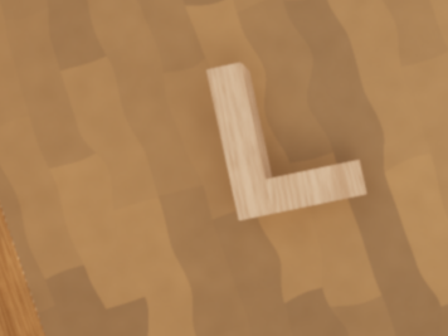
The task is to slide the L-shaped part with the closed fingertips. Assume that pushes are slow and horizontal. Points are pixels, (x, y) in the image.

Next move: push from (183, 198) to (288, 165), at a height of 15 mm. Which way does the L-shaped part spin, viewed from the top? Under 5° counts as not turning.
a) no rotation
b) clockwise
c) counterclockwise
c
